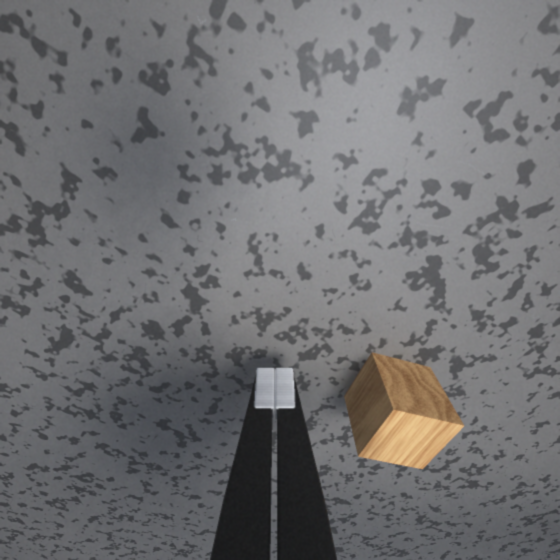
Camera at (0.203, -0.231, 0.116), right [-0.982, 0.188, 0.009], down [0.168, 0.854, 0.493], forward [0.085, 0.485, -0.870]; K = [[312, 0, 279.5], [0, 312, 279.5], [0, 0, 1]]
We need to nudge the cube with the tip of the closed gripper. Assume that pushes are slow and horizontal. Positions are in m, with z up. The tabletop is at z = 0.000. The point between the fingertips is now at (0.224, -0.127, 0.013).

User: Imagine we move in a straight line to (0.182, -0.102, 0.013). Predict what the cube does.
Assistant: It slides along with almost no turn.

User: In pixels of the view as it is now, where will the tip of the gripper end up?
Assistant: (371, 397)

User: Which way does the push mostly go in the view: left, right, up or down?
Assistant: right

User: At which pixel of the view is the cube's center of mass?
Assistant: (396, 409)

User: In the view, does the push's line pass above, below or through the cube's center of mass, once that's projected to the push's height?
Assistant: Through it

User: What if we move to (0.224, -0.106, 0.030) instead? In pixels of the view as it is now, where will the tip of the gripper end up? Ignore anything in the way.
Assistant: (284, 436)

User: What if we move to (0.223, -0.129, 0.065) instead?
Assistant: (276, 494)

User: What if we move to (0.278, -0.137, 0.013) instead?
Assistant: (152, 373)
